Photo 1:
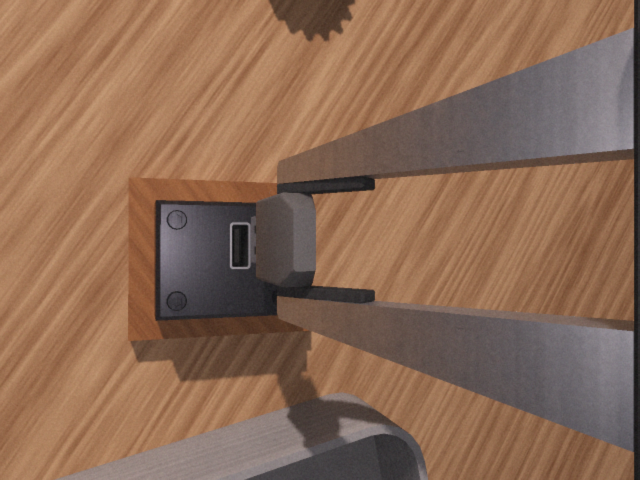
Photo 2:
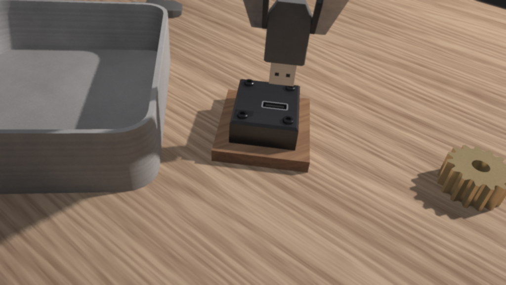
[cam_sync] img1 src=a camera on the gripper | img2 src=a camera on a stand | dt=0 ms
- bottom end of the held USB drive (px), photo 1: [259, 239]
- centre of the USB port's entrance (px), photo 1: [240, 245]
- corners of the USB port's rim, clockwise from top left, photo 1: [232, 224], [248, 224], [248, 266], [232, 267]
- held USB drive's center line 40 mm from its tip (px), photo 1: [304, 239]
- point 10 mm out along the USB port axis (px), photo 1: [246, 246]
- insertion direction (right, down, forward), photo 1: [-0.33, 0.00, 0.95]
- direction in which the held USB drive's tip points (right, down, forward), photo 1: [-0.33, 0.00, 0.95]
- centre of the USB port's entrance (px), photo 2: [274, 105]
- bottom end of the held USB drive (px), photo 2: [281, 82]
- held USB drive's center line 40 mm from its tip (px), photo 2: [292, 1]
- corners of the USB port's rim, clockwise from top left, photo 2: [263, 101], [286, 104], [286, 109], [262, 106]
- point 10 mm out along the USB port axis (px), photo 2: [276, 89]
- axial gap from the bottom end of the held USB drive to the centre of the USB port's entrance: 15.2 mm
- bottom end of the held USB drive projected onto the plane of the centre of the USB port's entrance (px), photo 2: [277, 108]
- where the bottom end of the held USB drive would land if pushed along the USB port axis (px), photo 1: [247, 239]

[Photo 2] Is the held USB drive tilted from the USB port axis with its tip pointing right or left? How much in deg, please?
0 degrees

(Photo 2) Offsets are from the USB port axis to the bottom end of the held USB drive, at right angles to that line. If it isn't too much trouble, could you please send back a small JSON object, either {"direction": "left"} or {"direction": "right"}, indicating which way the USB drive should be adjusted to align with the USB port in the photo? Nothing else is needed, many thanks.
{"direction": "left"}

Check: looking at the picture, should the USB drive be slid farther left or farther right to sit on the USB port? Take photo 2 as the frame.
Farther left

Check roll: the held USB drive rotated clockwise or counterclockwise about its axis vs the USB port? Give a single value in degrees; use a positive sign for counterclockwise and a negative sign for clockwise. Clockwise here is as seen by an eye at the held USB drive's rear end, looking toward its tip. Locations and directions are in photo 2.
0

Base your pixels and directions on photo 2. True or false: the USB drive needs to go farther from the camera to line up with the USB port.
True
